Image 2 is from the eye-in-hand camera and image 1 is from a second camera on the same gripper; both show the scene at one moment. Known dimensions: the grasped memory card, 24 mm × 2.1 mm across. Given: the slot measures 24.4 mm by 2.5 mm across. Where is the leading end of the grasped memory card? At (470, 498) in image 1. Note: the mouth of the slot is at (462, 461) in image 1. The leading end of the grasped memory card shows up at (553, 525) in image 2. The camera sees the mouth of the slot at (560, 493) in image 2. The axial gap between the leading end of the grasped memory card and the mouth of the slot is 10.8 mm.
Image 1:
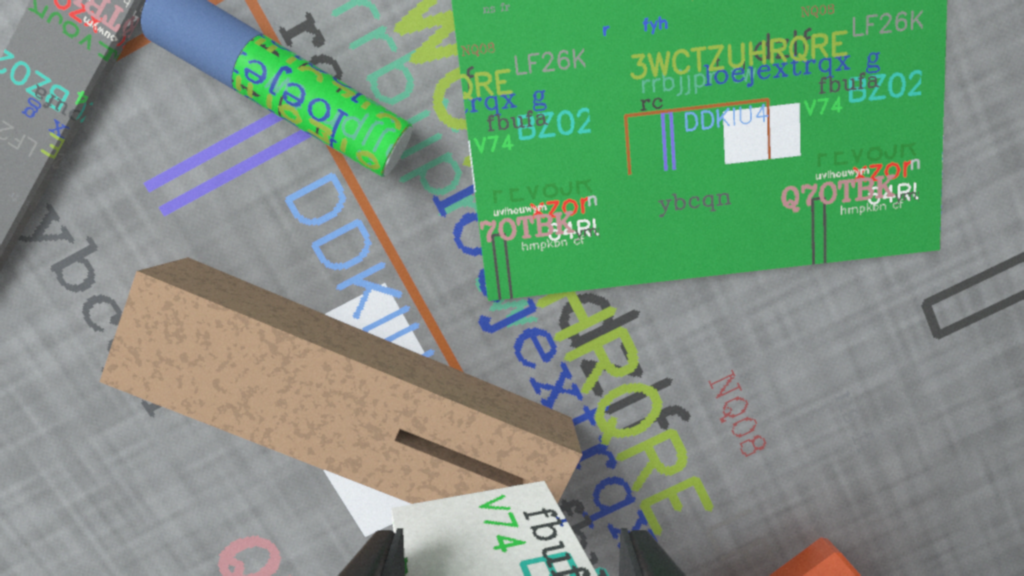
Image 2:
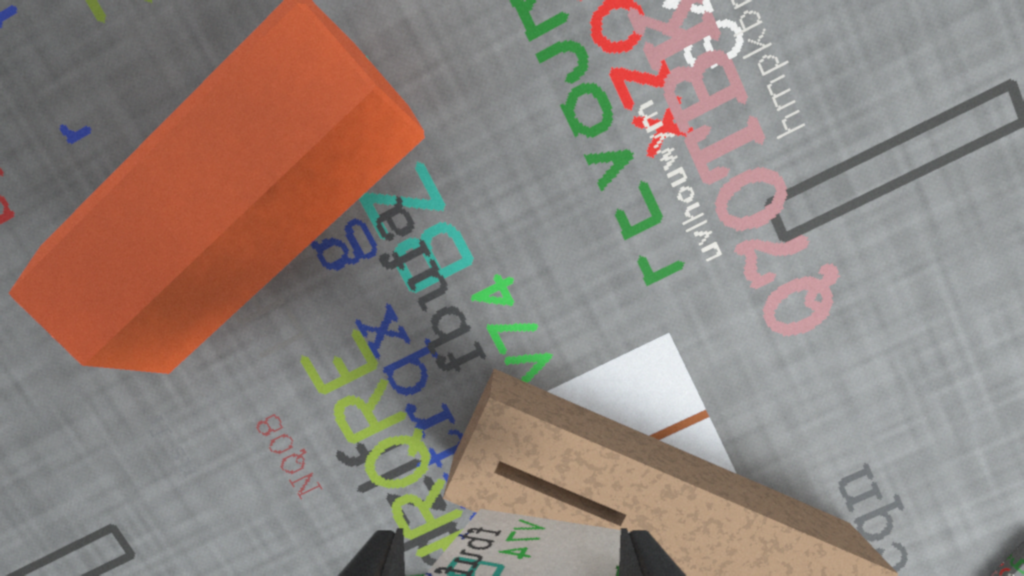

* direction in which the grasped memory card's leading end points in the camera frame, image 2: [0.29, -0.05, 0.96]
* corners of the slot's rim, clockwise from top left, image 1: (399, 428), (530, 481), (524, 492), (394, 440)
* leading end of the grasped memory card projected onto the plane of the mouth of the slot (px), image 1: (473, 464)
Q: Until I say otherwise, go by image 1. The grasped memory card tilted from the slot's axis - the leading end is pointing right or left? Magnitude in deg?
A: 17° left
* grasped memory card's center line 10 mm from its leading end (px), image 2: (537, 556)
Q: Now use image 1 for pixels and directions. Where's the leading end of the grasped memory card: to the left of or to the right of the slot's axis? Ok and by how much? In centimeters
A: 0.19 cm right
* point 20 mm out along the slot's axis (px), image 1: (453, 530)
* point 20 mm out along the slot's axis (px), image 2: (569, 568)
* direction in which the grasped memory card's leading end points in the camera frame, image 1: [-0.29, -0.30, 0.91]
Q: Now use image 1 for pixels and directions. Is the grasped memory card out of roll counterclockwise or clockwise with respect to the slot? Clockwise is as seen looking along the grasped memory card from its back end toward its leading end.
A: counterclockwise
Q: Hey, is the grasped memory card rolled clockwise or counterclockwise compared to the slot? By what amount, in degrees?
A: 24° counterclockwise
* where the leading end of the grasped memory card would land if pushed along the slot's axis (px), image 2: (550, 490)
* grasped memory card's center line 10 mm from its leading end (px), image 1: (486, 543)
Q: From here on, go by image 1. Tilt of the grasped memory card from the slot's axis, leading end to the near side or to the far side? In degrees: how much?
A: 6° to the near side
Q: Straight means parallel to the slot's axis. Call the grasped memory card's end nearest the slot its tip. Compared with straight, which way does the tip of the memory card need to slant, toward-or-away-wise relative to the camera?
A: Away from the camera
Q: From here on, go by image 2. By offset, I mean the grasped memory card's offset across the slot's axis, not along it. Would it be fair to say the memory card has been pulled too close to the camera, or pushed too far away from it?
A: pulled
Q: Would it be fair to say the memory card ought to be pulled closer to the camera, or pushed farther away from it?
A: pushed
